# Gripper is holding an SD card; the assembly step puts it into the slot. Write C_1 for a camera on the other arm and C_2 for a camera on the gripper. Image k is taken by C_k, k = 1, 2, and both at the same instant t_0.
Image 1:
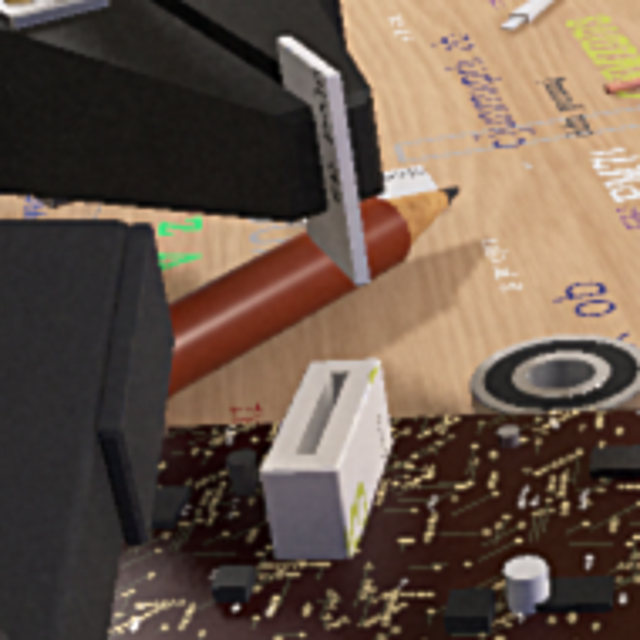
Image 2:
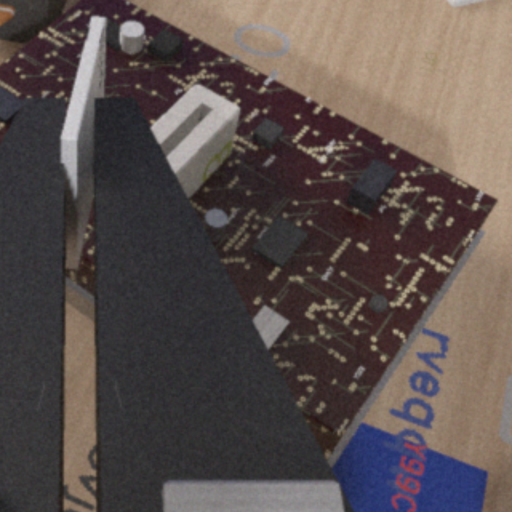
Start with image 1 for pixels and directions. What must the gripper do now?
Roll the SD card 29° clockwise, as seen from its tail end. Shift the SD card 5.5 mm left and 28.4 mm closer to the camera. Then slide it straight in.

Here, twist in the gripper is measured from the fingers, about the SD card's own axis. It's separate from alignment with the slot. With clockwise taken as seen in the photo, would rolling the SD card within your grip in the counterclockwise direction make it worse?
No

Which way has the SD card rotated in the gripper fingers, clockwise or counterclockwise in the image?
Clockwise

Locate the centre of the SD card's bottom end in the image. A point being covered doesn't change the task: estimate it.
(337, 258)

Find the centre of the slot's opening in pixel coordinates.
(322, 411)

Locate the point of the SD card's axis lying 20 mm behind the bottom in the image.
(318, 133)

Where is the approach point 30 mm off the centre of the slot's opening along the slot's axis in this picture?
(291, 211)

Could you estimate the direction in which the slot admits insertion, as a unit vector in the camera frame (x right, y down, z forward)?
[0.11, 0.91, 0.40]

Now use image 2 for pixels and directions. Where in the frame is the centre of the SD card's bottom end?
(84, 208)

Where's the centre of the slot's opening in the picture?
(171, 142)

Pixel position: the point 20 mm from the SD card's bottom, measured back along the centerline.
(84, 130)

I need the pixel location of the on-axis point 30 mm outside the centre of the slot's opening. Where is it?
(185, 26)

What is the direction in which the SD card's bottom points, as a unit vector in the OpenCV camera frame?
[0.00, 0.63, 0.78]

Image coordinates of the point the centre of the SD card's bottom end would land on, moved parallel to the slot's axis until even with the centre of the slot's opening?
(83, 244)

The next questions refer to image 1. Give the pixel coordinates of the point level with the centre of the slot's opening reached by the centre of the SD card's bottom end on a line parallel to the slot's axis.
(347, 323)
